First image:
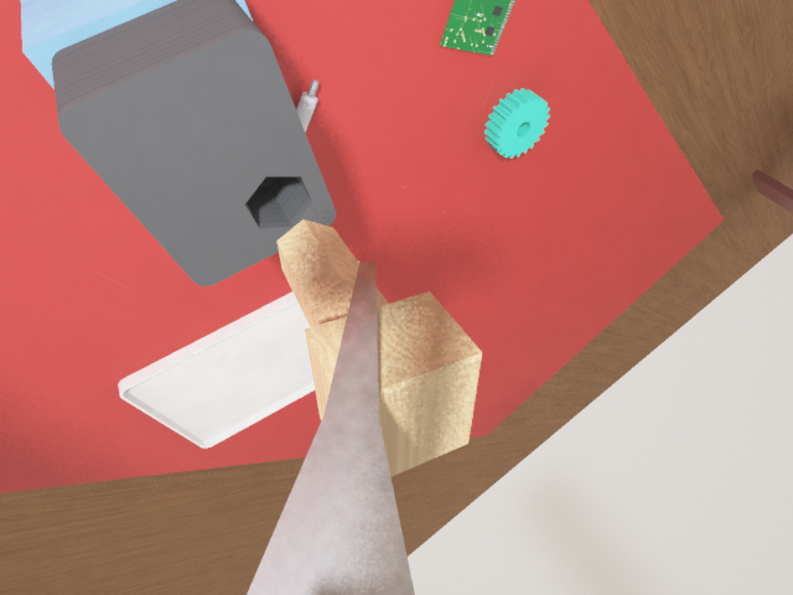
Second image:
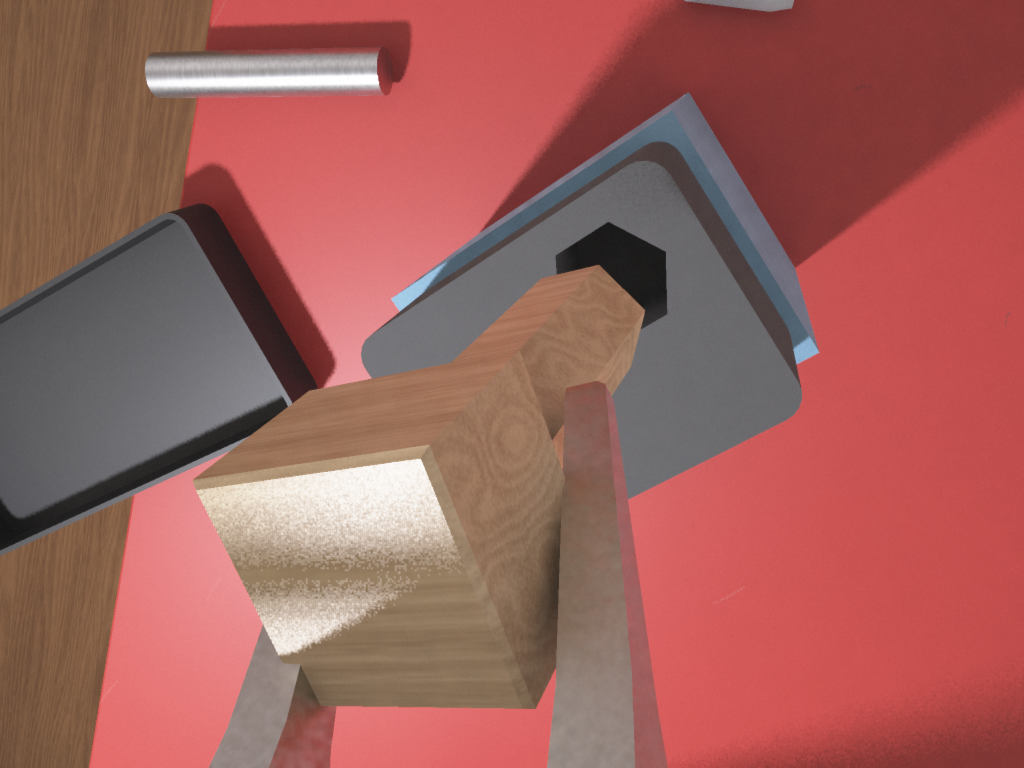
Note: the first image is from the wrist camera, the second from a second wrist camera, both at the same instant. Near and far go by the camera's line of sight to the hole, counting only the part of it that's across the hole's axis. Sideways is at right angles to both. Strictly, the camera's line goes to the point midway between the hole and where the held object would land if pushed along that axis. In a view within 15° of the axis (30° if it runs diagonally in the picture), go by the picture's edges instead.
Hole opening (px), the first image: (280, 203)
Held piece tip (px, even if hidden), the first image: (307, 247)
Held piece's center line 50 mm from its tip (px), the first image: (354, 326)
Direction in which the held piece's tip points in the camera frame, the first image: [-0.42, -0.56, 0.71]
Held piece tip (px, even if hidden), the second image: (587, 321)
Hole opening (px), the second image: (611, 284)
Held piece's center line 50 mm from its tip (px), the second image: (490, 436)
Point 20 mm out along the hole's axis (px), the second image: (600, 307)
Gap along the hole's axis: 31 mm
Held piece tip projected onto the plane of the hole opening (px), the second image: (606, 284)
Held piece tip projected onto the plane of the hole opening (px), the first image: (280, 201)

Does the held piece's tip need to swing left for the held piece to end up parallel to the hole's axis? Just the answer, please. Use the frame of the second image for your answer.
Yes

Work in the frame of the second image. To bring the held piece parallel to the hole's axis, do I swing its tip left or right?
Left

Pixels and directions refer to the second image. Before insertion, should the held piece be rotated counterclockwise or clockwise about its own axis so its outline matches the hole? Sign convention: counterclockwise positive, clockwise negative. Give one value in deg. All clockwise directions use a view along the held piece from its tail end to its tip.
16

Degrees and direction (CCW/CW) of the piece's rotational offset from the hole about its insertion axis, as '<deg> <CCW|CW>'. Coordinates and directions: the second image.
16 CW

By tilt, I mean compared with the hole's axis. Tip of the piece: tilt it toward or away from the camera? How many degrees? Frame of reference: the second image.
Away, 9°

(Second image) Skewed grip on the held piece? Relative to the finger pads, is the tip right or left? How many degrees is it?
Right, 11 degrees
